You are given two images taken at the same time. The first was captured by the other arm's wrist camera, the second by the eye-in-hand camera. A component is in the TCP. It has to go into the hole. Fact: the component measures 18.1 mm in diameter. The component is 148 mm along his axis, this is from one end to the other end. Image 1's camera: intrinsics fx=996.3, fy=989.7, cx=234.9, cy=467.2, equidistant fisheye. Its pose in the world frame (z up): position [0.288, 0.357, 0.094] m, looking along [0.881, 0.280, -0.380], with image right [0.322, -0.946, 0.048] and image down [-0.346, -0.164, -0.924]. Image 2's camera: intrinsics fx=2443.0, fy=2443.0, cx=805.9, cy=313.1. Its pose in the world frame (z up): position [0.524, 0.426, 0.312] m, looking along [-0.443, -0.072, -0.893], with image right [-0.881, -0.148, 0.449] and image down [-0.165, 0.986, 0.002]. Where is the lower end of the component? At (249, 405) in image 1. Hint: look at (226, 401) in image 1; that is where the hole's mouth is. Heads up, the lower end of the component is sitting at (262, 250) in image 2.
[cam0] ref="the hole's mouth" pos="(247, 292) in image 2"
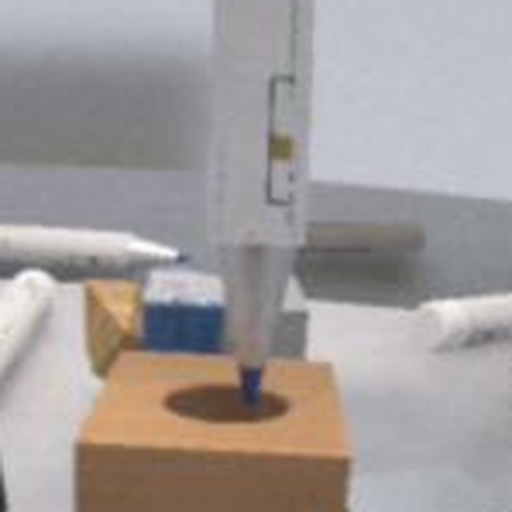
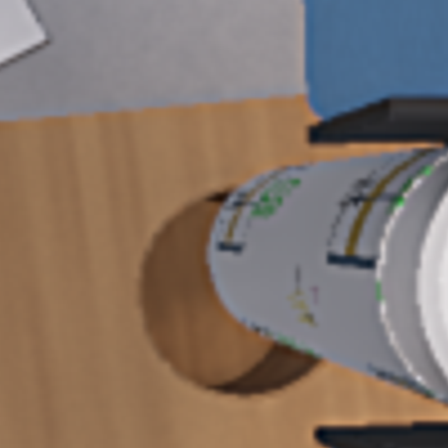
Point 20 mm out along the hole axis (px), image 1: (230, 298)
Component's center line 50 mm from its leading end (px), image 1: (259, 136)
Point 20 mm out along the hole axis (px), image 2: (293, 291)
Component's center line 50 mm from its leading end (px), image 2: (327, 257)
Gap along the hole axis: 0.2 mm
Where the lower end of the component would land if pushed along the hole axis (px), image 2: (262, 250)
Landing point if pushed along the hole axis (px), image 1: (249, 406)
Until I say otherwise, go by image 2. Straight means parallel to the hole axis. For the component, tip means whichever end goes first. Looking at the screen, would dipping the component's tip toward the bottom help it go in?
Yes
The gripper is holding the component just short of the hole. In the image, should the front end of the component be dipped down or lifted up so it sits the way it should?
down
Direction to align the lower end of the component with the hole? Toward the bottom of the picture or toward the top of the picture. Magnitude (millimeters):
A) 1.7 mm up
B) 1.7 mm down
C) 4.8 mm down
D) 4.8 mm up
C
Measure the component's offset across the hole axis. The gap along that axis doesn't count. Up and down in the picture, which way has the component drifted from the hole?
Up
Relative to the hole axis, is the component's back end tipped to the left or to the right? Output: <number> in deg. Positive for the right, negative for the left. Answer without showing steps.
-7
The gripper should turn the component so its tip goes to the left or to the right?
So the tip goes to the left.
